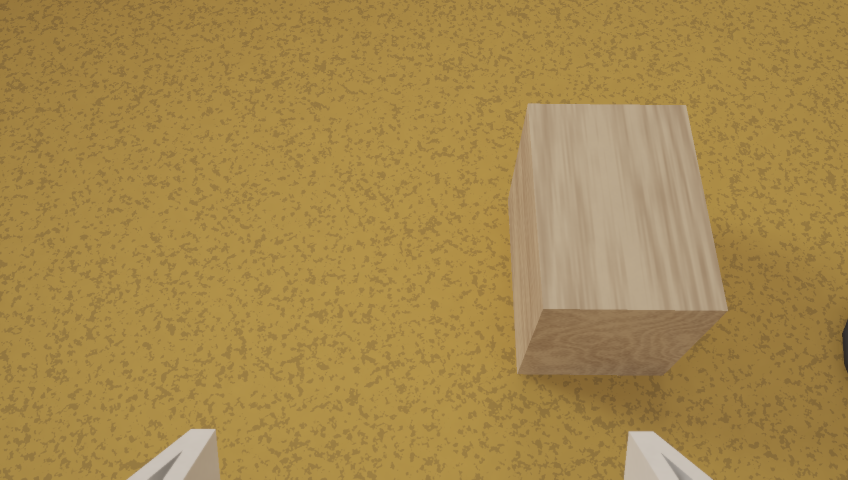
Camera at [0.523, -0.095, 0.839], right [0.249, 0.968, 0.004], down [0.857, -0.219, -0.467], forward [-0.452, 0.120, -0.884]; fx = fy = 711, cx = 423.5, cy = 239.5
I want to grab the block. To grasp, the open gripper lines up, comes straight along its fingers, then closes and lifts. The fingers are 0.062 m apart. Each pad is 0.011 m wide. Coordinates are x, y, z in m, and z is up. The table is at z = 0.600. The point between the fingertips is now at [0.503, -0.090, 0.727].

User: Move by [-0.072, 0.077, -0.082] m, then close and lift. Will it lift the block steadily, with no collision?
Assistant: Yes
